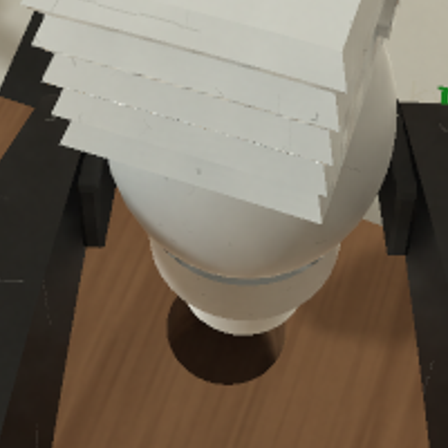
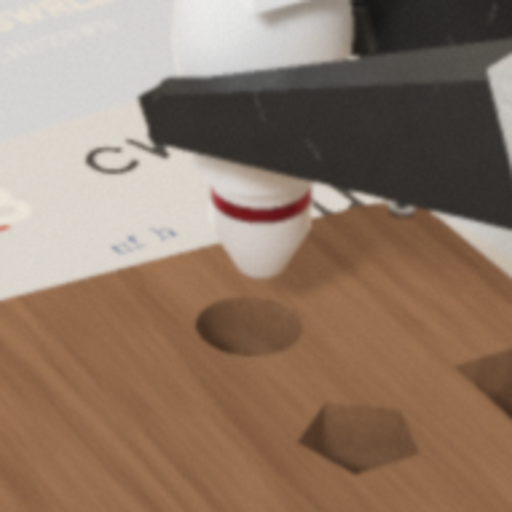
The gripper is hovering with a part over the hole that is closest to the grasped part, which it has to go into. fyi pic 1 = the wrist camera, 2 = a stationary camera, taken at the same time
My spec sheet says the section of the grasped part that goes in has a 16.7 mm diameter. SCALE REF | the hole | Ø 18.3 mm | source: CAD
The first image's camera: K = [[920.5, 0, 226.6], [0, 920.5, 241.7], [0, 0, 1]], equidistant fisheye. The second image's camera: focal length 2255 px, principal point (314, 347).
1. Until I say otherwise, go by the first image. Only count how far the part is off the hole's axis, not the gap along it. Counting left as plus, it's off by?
-1.5 mm
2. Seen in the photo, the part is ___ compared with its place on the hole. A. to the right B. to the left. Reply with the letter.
A
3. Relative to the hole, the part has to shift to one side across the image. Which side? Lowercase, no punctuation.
left
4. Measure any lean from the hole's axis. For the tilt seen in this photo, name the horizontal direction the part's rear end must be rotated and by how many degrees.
Right, 4.0°
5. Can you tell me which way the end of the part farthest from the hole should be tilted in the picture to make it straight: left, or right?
Right
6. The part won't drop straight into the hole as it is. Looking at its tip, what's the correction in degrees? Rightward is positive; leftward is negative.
-4.0°
